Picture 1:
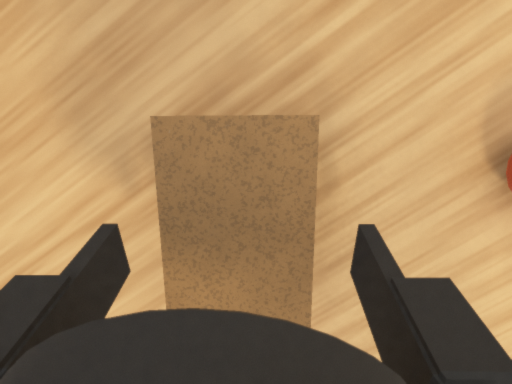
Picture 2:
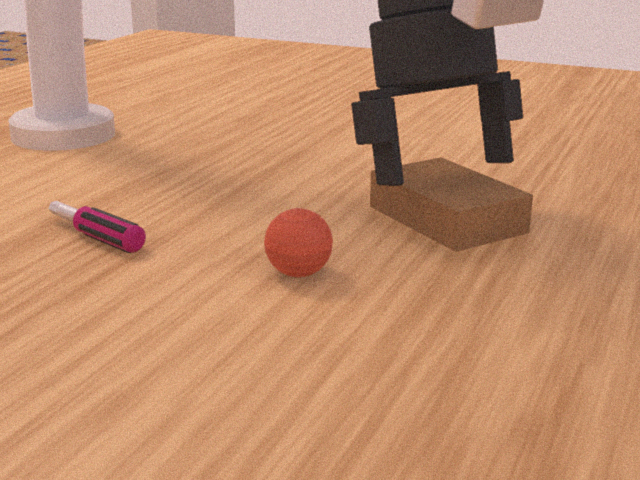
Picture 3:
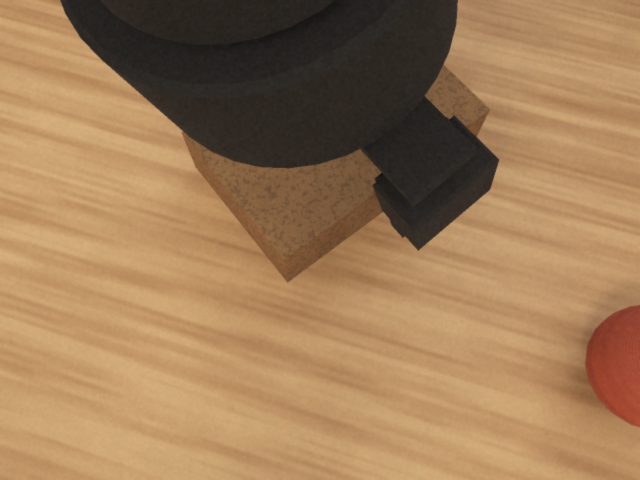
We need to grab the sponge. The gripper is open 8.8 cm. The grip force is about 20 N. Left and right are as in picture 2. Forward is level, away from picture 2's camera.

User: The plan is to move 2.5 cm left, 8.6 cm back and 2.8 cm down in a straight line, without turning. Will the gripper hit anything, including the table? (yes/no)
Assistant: yes
